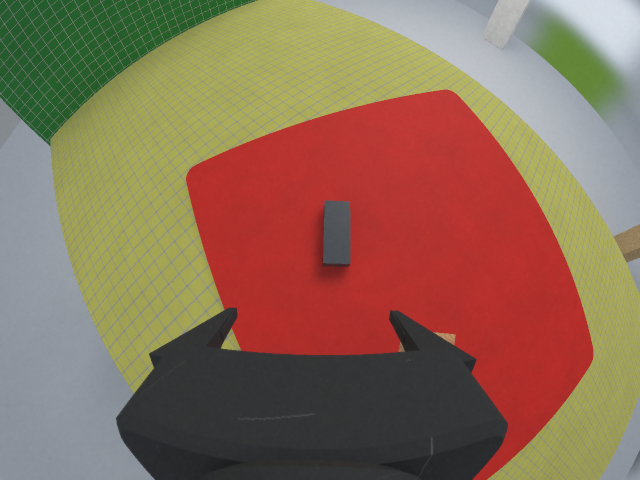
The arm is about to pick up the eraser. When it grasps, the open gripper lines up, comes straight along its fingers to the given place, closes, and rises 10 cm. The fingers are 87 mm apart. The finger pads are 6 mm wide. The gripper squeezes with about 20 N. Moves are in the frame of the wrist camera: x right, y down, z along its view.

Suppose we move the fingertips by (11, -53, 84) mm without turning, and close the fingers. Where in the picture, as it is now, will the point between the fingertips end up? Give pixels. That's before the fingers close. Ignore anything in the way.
(328, 227)

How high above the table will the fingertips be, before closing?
8 mm

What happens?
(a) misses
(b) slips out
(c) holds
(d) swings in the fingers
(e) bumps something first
c
